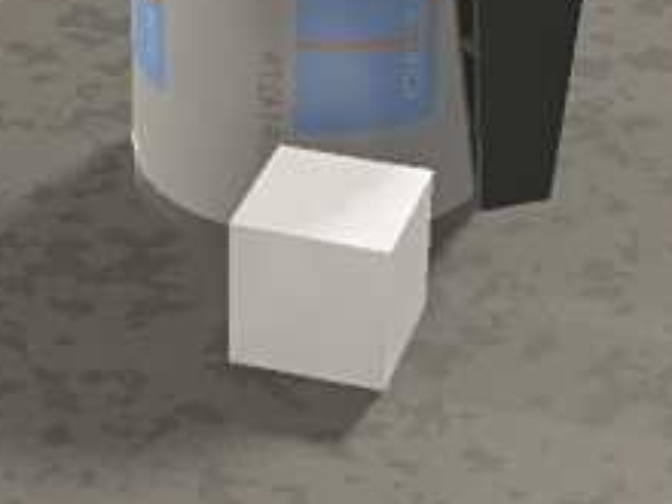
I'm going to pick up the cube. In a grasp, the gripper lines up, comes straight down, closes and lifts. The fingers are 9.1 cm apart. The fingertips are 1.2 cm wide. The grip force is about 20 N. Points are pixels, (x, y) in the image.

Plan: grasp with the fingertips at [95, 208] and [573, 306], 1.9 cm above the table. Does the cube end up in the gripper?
Yes
